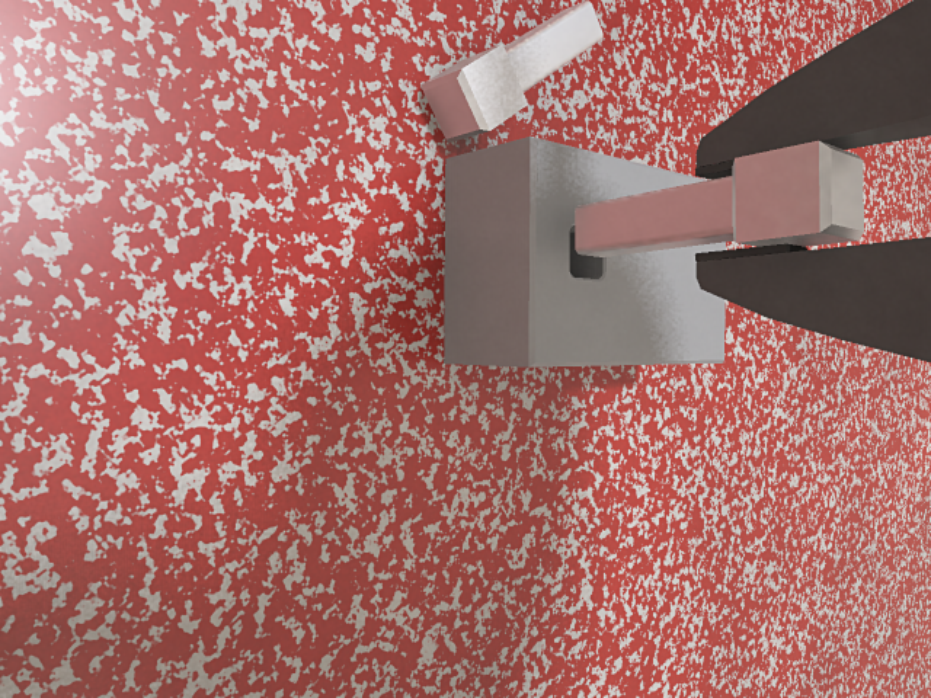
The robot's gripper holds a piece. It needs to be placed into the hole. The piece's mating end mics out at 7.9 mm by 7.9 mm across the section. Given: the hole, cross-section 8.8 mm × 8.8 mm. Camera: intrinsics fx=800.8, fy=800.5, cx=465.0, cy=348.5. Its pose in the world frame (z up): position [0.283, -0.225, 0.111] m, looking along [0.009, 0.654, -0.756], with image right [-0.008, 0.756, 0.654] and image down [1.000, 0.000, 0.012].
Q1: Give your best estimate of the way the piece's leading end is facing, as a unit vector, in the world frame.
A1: [0.02, -0.01, -1.00]
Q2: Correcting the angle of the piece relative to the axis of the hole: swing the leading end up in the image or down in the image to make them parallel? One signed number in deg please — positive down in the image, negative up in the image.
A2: -1.3
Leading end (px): x=589, y=231
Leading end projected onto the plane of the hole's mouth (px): x=571, y=234
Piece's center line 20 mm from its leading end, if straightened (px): x=697, y=218
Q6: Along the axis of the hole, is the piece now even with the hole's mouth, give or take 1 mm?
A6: No
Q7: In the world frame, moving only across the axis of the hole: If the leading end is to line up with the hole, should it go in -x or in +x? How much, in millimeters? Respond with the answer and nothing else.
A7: 2.7 mm +x
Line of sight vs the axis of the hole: 49.8°
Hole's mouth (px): x=588, y=252
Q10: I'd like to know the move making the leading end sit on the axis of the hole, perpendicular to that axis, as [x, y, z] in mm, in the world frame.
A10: [2.7, 4.3, 0.0]
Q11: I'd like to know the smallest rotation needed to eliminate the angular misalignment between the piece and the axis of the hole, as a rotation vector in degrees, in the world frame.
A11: [0, 1, 0]
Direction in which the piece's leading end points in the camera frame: [-0.66, 0.01, 0.75]
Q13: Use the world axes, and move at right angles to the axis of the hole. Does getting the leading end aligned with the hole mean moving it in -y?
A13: No
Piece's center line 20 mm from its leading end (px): x=698, y=214
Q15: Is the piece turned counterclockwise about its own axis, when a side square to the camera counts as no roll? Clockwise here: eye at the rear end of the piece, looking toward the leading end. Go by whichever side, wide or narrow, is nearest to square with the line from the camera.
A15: No
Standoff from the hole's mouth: 3.9 mm
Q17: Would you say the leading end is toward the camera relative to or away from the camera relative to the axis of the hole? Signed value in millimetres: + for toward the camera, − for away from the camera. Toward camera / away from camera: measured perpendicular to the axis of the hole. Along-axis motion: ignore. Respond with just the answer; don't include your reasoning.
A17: 3.8
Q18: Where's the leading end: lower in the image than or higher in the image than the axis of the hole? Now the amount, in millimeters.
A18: 3.3 mm higher
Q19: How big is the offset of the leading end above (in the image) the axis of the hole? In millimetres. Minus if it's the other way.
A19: 3.3
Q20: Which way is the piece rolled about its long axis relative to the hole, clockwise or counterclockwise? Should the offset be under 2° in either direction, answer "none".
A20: none
